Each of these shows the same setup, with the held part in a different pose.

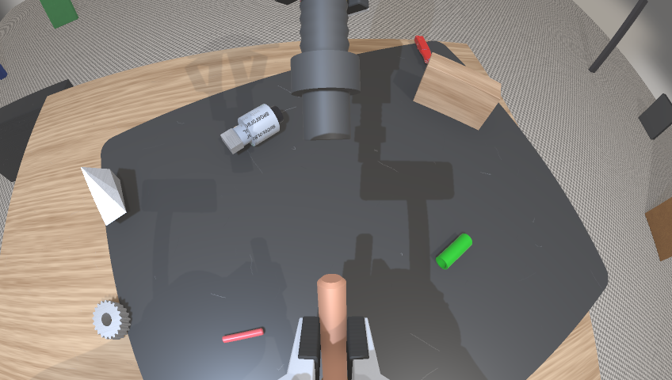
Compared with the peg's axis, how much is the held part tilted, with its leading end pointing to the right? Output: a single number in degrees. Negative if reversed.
0.0

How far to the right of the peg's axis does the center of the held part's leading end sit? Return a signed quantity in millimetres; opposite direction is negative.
0

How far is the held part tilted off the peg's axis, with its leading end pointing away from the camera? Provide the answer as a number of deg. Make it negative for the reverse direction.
0.0

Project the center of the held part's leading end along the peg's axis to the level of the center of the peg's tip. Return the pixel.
(331, 278)

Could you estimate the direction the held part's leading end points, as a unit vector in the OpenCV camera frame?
[0.03, 0.98, 0.18]

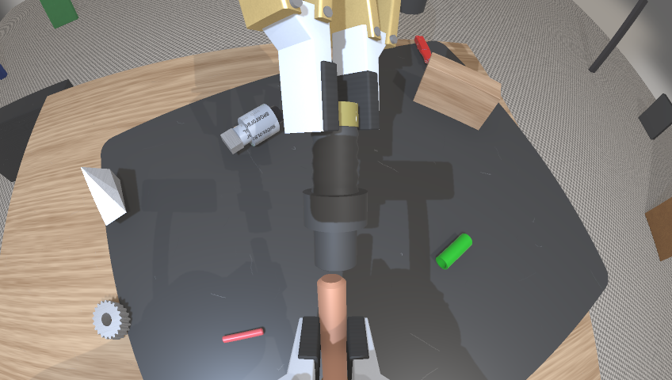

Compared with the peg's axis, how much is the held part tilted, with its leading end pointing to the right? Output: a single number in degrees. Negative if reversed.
-1.2

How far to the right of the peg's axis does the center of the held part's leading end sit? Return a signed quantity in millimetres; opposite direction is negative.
+2

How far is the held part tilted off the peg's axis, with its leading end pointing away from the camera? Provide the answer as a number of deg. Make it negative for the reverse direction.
-1.3

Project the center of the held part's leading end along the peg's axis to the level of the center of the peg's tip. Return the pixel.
(335, 273)

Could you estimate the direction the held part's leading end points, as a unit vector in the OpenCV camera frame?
[0.01, 0.99, 0.16]

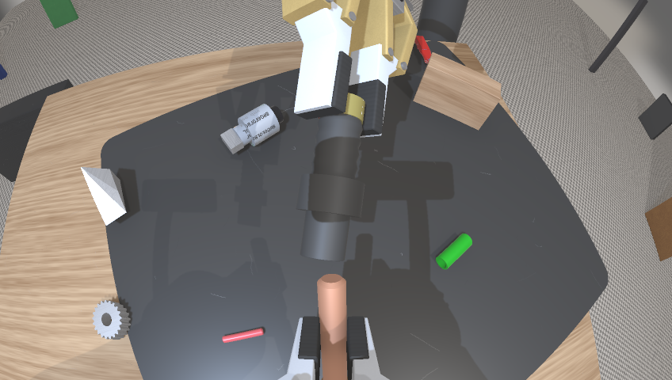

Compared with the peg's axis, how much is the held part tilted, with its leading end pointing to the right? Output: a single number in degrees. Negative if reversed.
-9.6

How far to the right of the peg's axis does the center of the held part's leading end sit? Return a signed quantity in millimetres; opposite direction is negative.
-4

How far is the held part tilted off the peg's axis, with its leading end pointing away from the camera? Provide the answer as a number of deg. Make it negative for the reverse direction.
-16.3

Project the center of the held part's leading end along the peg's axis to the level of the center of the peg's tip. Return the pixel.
(323, 281)

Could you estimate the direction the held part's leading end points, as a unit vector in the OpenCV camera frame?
[-0.13, 0.99, -0.11]

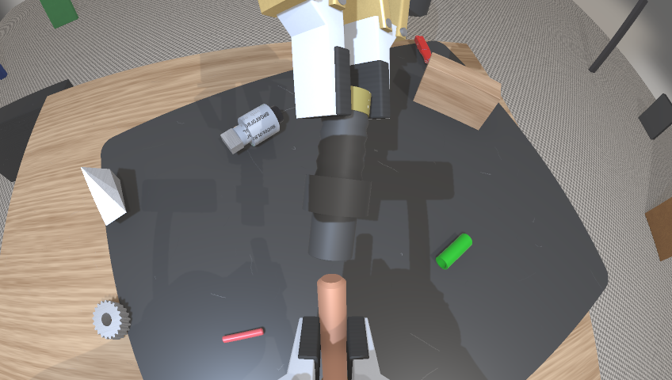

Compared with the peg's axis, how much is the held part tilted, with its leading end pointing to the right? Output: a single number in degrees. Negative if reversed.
-8.0

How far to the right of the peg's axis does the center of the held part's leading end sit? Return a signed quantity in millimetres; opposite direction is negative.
0

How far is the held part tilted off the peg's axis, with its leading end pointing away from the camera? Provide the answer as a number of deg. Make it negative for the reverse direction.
-7.7

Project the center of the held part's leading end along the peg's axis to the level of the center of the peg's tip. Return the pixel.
(330, 279)

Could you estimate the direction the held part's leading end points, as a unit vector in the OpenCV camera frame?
[-0.11, 0.99, 0.04]

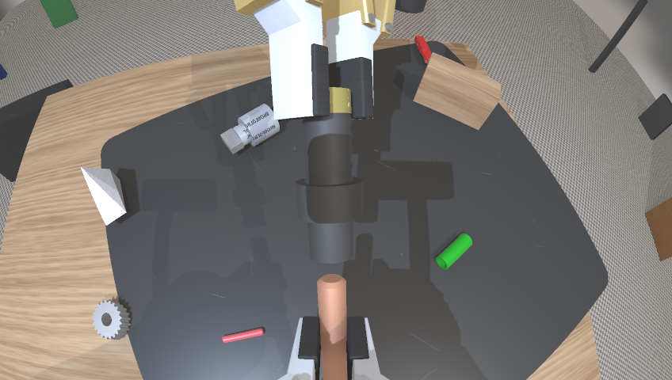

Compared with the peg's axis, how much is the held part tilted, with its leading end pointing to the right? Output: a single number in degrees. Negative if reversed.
+0.2

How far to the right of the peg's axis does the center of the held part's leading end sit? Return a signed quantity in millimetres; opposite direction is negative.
0

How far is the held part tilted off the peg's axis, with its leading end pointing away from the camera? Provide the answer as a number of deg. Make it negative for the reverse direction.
+0.4

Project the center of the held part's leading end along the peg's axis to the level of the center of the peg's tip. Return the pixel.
(332, 276)

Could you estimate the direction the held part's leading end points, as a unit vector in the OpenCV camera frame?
[0.03, 0.98, 0.19]

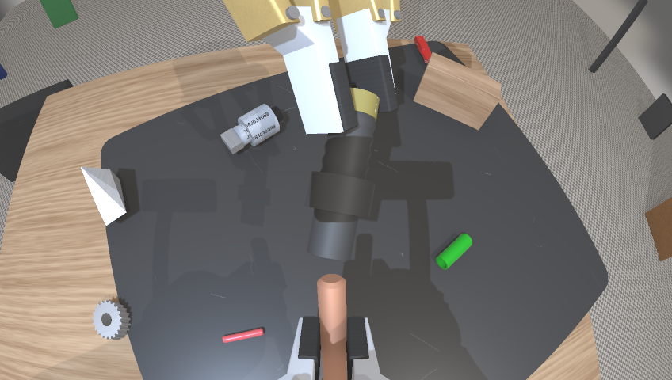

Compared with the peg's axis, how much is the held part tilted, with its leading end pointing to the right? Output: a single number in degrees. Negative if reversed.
-12.2

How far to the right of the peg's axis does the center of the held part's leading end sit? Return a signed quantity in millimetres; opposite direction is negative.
-1

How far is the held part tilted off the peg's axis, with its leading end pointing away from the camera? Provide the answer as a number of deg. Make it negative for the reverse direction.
-12.4

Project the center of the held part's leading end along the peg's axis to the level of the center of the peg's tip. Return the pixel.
(329, 281)

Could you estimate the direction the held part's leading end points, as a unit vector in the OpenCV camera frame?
[-0.18, 0.98, -0.04]
